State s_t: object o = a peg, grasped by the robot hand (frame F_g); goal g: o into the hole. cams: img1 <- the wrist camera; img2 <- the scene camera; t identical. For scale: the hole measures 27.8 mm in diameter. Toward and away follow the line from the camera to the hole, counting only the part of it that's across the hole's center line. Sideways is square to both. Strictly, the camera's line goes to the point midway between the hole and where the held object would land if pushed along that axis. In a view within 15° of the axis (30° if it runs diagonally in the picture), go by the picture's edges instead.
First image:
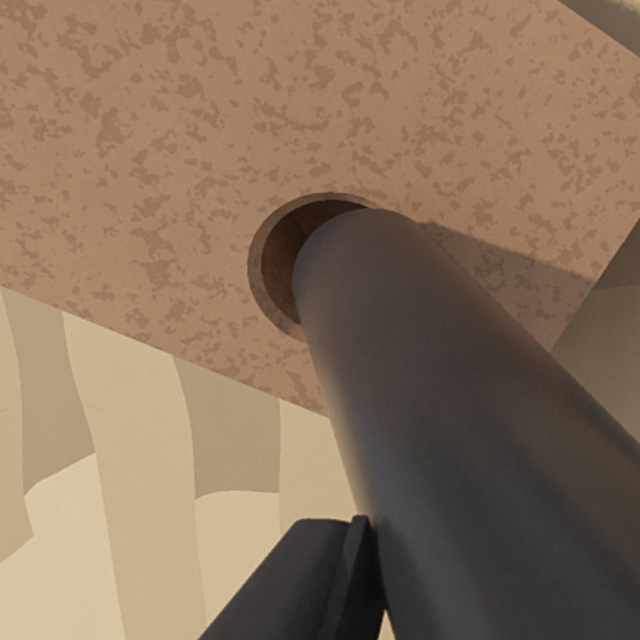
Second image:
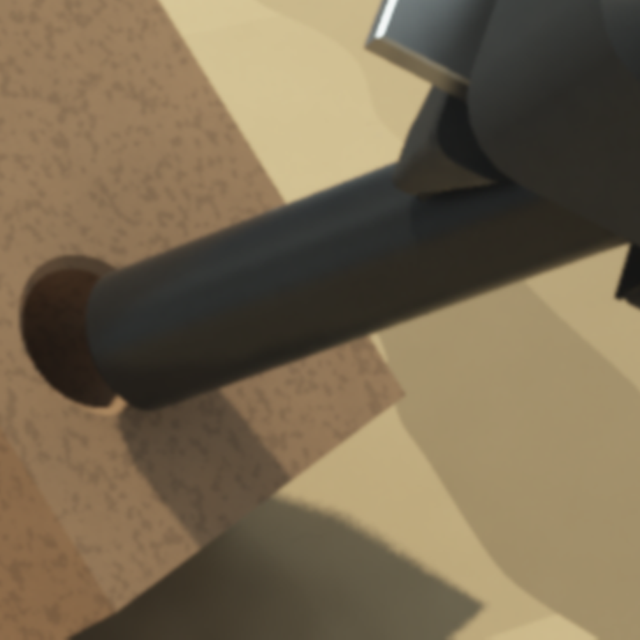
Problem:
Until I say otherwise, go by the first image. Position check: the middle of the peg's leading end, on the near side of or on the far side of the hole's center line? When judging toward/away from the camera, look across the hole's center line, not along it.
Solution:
near side
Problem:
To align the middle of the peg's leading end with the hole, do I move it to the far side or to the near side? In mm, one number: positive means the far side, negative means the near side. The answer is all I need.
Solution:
+1.9
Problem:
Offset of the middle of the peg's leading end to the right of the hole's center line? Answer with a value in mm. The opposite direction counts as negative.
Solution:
+5.7
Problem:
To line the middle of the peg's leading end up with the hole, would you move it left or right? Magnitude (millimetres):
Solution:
5.7 mm left
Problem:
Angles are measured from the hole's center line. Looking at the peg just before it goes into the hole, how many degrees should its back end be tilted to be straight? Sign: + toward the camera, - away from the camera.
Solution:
-8°
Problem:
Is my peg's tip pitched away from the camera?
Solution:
Yes.
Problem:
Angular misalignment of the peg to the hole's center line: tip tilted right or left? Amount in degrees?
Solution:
12° left
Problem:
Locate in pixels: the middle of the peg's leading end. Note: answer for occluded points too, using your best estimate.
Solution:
(369, 278)
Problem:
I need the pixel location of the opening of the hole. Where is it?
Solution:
(337, 274)
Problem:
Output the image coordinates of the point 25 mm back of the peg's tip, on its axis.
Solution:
(397, 325)
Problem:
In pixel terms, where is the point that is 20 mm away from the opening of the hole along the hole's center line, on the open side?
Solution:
(325, 320)
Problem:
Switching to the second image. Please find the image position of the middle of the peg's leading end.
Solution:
(128, 343)
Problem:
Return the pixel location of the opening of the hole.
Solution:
(92, 333)
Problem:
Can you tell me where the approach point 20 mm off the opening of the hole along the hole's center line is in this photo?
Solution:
(156, 292)
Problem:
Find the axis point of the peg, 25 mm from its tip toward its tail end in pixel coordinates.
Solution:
(234, 303)
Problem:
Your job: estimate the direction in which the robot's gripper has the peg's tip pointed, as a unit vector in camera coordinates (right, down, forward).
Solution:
[-0.86, 0.33, 0.40]
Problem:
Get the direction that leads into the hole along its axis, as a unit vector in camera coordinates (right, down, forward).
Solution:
[-0.70, 0.43, 0.57]
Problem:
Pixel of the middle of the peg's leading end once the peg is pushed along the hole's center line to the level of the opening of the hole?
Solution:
(118, 349)
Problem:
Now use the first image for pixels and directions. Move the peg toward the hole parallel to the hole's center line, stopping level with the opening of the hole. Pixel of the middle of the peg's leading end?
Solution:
(370, 272)
